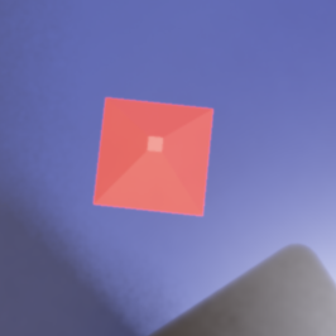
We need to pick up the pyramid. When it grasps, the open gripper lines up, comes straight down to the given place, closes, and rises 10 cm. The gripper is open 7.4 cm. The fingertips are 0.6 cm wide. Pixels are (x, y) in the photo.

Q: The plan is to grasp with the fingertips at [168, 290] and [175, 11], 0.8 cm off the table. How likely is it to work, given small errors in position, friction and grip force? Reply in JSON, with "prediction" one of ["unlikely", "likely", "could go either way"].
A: {"prediction": "could go either way"}
